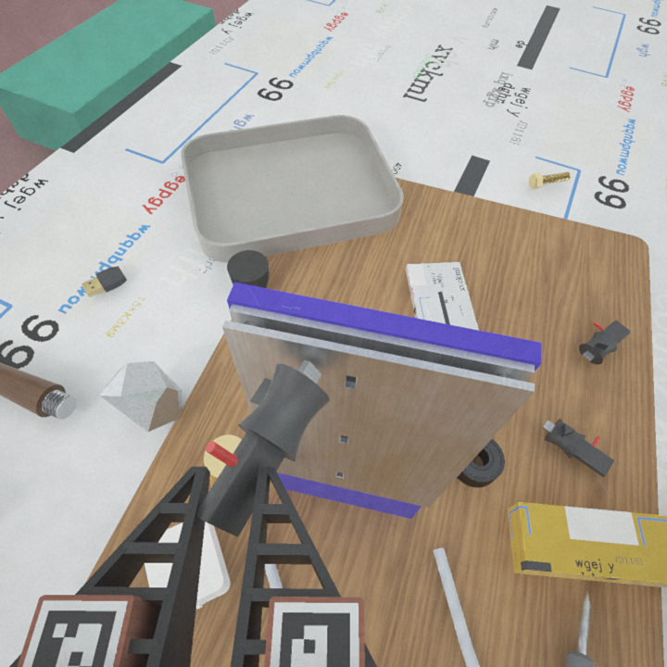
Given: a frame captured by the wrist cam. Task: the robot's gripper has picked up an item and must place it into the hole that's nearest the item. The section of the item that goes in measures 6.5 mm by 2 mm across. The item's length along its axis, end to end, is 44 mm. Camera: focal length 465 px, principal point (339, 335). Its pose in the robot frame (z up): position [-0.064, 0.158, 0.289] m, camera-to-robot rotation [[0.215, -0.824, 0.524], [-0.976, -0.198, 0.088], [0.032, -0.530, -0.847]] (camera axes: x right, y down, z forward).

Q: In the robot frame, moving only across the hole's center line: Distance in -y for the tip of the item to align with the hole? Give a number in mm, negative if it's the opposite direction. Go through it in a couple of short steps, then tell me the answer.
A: Move right ≈ 10.7 mm, along [0.00, -1.00, -0.09]
Move away from the camera ≈ 5.4 mm, along [0.00, 0.09, -1.00]
y: 10.7 × -1.0 + 5.4 × 0.09 = -10.2 mm
=> 10.2

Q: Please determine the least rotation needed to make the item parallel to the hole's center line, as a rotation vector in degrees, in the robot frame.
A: [0, 8, 16]

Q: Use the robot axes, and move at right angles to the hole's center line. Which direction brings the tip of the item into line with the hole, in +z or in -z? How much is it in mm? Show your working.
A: Move right ≈ 10.7 mm, along [0.00, -1.00, -0.09]
Move away from the camera ≈ 5.4 mm, along [0.00, 0.09, -1.00]
z: 10.7 × -0.09 + 5.4 × -1.0 = -6.4 mm
=> 6.4 mm -z

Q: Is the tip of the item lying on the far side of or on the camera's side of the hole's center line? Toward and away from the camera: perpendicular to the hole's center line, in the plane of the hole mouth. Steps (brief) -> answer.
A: Leading end at (313, 367), hole at (350, 382)
Gap along the axis ≈ 1.0 mm
Pushed straight in, it lands at (314, 364)
Its miss has a component of 9.2 px towards the camera
Scale that way ≈ 1.69 px/mm
Offset = 9.2 / 1.69 = 5.4 mm
=> camera's side

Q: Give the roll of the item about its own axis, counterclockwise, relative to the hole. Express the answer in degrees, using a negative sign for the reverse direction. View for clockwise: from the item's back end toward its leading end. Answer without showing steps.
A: 29

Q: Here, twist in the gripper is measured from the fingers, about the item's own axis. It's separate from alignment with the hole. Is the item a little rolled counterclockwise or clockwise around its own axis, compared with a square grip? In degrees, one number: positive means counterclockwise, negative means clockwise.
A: 31

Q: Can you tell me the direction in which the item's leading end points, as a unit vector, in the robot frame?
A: [0.95, -0.28, 0.13]

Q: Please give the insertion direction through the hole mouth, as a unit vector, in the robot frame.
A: [1.00, 0.00, 0.00]

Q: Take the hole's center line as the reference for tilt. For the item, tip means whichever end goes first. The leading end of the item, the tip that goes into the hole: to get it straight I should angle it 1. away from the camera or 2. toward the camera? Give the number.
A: 1

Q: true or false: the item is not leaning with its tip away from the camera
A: true

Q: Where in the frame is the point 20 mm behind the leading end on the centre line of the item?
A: (272, 434)

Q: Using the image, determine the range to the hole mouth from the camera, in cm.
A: 12.7 cm

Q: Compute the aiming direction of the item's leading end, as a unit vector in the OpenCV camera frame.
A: [0.48, -0.80, 0.36]

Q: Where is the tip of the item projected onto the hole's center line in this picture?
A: (349, 385)

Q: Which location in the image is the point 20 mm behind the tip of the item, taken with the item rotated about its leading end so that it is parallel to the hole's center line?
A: (292, 439)
